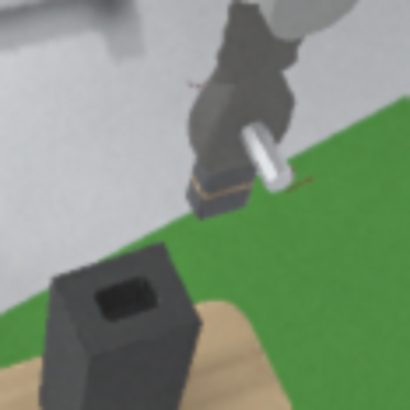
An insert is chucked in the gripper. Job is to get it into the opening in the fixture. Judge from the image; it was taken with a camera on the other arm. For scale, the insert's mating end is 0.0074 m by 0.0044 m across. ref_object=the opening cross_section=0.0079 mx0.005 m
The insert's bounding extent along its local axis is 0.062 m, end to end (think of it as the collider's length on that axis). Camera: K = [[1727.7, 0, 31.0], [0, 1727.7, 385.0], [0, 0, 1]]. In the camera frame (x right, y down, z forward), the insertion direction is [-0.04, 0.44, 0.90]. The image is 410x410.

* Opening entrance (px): x=126, y=298
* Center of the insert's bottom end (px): x=216, y=201
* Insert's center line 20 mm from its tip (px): x=244, y=101
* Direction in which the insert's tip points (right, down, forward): [-0.07, 0.49, 0.87]
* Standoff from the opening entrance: 16.7 mm
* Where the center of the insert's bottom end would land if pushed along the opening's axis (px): x=199, y=267
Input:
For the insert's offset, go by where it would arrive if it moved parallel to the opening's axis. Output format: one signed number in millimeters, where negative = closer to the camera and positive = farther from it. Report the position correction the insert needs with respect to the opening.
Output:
-7.1
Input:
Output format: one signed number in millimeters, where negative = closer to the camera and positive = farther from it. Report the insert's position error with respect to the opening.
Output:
7.1
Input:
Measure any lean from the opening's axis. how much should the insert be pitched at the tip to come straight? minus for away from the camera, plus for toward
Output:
-4°
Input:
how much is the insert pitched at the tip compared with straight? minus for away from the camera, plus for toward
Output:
+4°
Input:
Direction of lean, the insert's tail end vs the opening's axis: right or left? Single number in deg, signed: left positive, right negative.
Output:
-1
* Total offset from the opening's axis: 11.1 mm
